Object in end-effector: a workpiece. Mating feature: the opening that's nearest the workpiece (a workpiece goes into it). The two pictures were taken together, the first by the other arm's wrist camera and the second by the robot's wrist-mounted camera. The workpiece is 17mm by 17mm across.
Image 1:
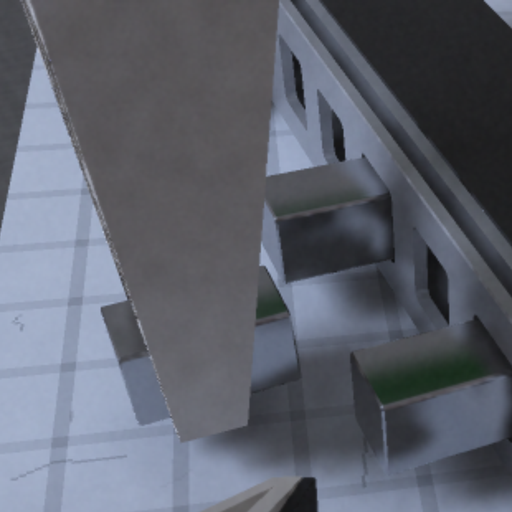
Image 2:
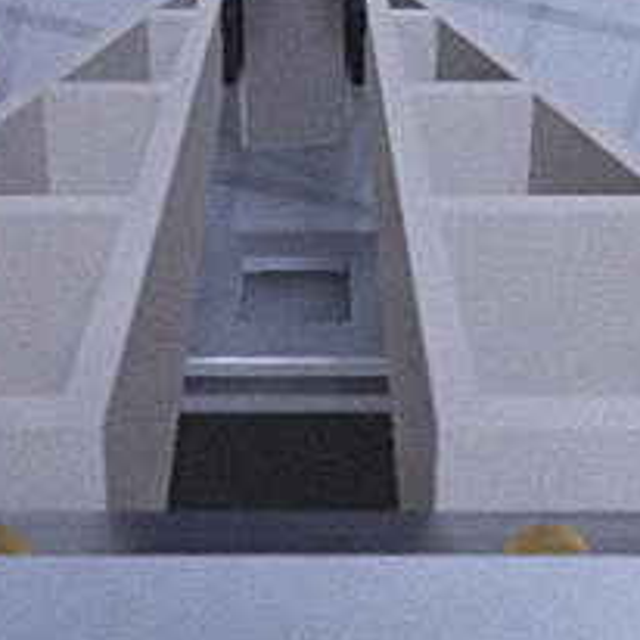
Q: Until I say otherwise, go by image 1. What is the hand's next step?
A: It's lined up and straight, so slide it straight in.
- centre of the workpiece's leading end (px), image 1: [283, 322]
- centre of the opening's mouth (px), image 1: [431, 286]
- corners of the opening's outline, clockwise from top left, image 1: [412, 223], [448, 274], [449, 349], [415, 297]
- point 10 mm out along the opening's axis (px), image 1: [384, 298]
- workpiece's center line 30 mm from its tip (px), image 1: [124, 365]
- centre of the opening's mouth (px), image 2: [294, 288]
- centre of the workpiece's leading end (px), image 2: [295, 125]
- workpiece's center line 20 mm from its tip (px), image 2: [294, 8]
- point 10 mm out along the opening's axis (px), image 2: [294, 236]
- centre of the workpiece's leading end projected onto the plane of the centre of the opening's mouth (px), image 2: [295, 288]
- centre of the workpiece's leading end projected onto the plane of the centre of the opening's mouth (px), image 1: [430, 286]
